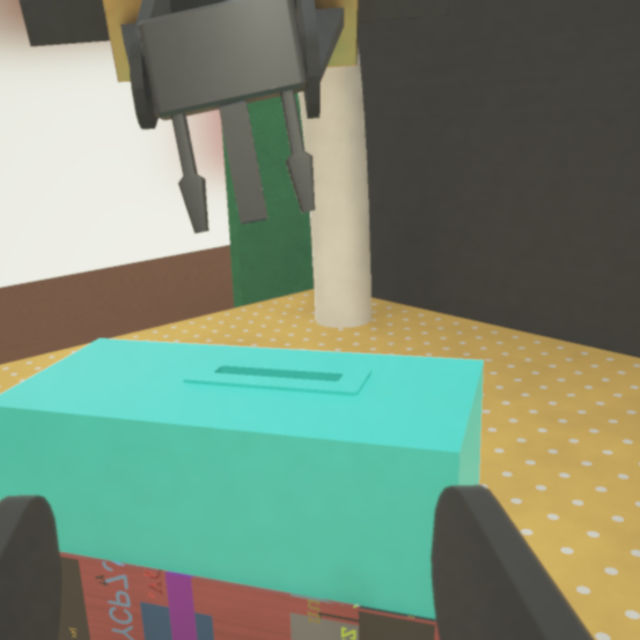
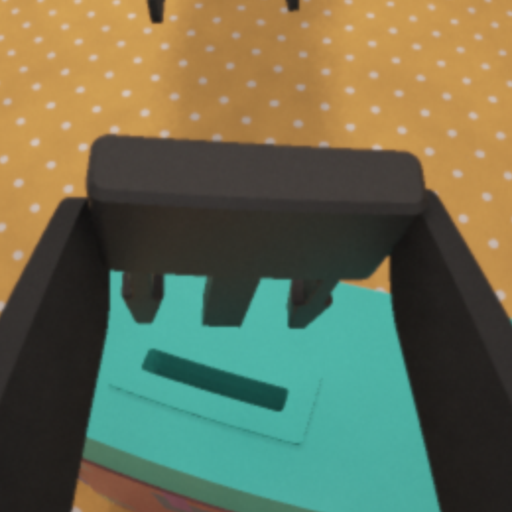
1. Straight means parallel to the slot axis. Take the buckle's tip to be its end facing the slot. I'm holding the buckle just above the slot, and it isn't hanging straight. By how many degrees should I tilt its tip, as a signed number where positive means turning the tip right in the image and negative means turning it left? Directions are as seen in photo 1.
-7°
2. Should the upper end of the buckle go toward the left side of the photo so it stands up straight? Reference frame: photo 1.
No
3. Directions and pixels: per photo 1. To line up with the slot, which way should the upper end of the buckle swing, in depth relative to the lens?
Toward the lens
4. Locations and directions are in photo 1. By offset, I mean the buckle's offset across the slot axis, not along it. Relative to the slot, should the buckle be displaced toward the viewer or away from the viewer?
Toward the viewer
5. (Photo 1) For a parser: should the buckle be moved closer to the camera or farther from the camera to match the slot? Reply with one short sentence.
It should be moved closer to the camera.
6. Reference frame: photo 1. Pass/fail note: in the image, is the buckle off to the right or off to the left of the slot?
Off to the left
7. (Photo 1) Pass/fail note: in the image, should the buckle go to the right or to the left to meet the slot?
To the right
